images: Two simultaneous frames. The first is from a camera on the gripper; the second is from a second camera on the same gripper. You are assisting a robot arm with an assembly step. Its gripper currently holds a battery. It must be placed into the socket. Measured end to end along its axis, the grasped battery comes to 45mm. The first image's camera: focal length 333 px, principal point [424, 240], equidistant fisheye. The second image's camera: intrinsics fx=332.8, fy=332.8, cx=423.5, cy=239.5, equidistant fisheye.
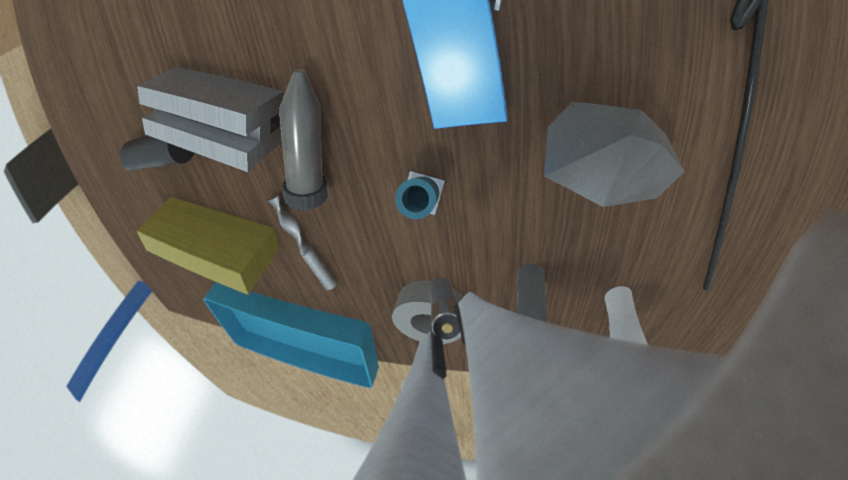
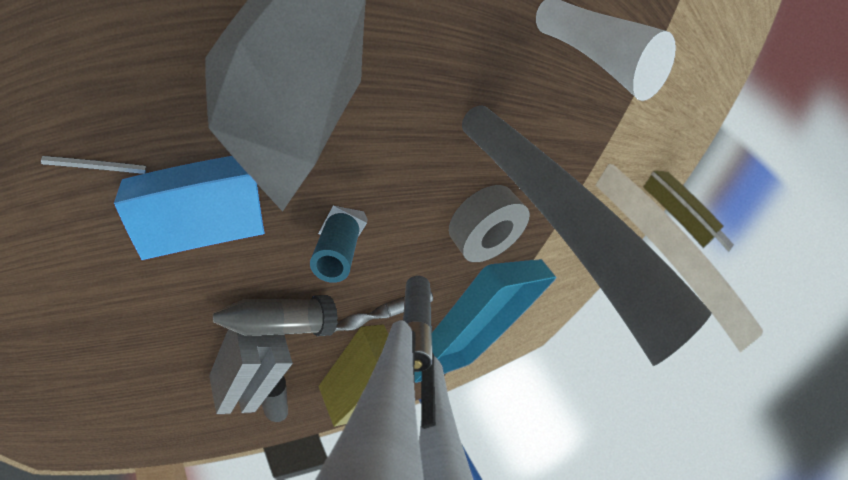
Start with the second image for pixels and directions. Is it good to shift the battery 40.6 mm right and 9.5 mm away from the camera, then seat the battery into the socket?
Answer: No. That move goes the wrong way. Tilt the battery's tail end 3 deg right and 6 deg away from the camera, pivoting on its tip. Shift the battery 40.6 mm left and 9.5 mm away from the camera. Then guide it straight in.
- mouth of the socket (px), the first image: [415, 199]
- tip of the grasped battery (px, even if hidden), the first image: [441, 288]
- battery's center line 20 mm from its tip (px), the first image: [443, 303]
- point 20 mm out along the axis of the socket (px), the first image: [409, 203]
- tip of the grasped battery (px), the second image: [417, 285]
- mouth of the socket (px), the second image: [329, 266]
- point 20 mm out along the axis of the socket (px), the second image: [321, 295]
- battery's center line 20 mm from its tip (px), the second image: [417, 315]
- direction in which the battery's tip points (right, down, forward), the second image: [0.00, -0.46, 0.89]
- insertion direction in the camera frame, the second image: [-0.03, -0.55, 0.83]
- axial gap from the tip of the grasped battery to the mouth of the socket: 14.7 mm
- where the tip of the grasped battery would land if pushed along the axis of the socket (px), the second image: [417, 264]
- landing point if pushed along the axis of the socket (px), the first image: [442, 277]
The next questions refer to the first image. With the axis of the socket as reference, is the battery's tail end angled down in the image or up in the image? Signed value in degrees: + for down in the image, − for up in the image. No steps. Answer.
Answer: -4
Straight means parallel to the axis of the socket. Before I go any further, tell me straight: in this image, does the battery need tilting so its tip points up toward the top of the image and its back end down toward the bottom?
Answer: Yes
